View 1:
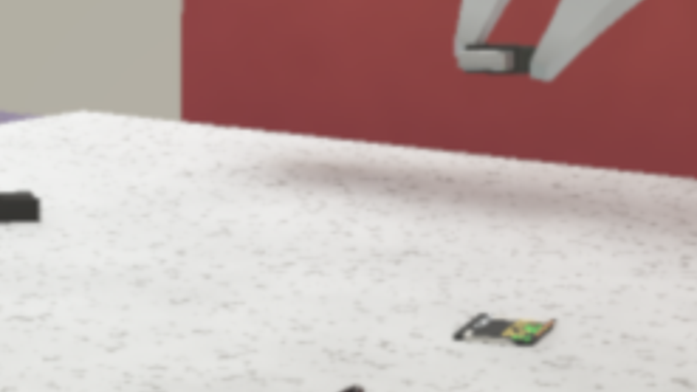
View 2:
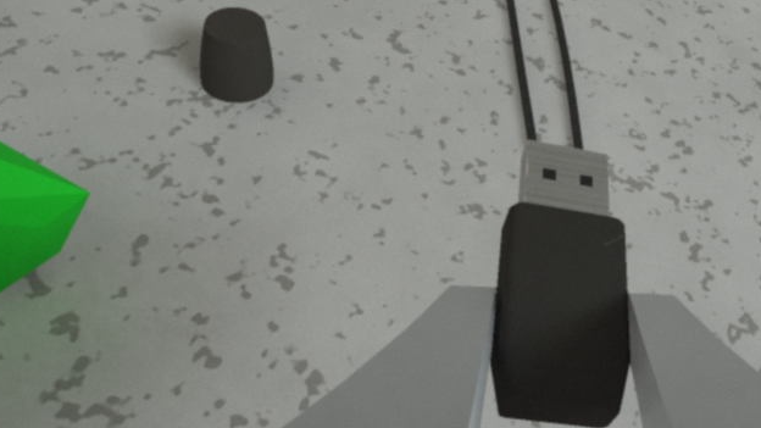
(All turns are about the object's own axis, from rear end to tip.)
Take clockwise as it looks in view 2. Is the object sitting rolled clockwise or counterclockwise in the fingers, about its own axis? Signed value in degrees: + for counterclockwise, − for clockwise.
-11.9
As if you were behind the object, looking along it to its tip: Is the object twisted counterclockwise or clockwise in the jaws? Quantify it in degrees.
11.9° clockwise
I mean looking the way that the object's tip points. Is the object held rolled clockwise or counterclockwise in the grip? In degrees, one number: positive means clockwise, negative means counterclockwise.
+11.9
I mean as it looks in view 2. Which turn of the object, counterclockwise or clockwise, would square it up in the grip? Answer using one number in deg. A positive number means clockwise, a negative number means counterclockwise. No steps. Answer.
-11.9
